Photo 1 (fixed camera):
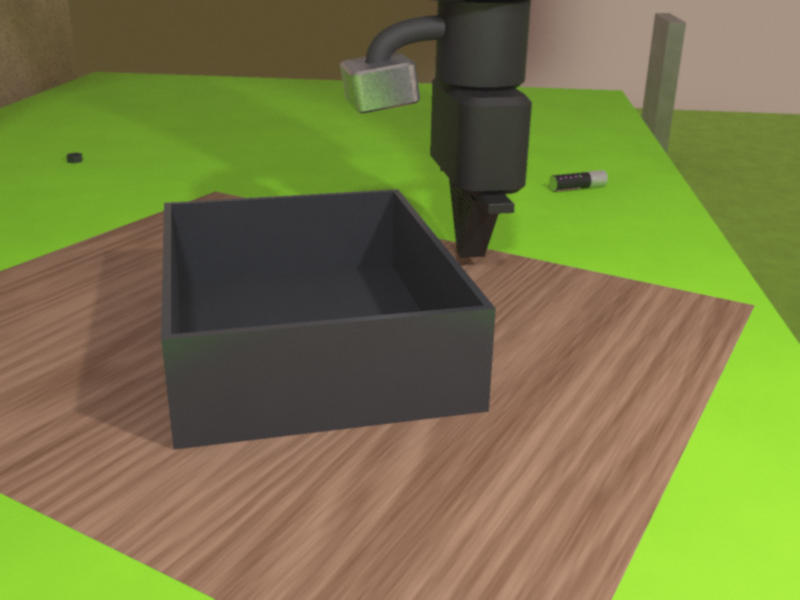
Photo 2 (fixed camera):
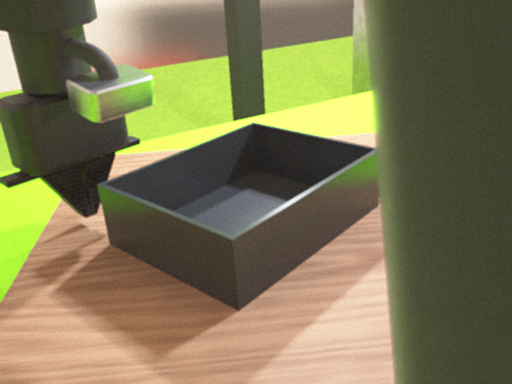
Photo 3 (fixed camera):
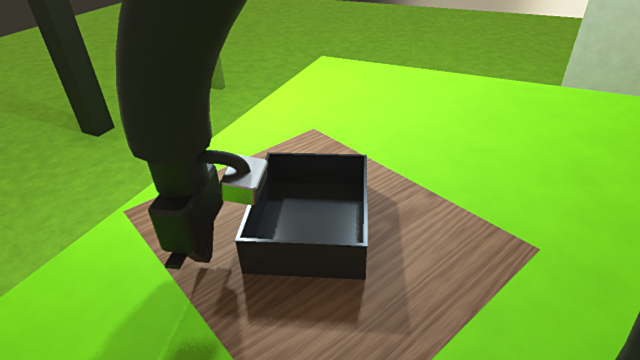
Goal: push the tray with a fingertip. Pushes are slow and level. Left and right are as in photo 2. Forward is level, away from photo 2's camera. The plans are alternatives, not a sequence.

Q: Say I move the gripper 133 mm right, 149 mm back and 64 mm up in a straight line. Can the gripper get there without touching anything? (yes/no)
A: no

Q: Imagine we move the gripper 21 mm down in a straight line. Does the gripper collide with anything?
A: Yes.

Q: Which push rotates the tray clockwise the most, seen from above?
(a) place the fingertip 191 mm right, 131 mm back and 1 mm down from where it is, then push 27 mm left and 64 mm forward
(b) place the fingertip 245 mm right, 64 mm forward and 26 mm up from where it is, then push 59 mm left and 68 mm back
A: (b)

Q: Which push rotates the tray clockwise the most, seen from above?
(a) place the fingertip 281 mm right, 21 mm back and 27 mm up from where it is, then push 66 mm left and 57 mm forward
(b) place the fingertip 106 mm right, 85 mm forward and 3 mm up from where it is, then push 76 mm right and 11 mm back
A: (b)

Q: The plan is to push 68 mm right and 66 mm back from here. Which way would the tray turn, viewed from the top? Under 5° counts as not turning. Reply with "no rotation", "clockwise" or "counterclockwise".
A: counterclockwise

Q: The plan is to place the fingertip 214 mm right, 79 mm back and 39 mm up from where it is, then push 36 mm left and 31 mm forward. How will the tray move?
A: It slides along with almost no turn.

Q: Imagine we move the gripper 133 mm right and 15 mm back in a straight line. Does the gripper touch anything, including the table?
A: Yes.

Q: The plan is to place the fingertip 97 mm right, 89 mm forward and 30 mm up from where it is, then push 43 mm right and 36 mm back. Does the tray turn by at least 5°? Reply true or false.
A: true

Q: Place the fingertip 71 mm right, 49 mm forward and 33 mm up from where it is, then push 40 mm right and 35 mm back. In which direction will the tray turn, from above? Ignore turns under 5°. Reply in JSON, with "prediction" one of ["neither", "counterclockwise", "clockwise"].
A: {"prediction": "neither"}

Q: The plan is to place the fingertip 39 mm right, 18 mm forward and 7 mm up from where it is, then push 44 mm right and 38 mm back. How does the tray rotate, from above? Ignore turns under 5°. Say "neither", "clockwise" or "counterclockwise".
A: counterclockwise
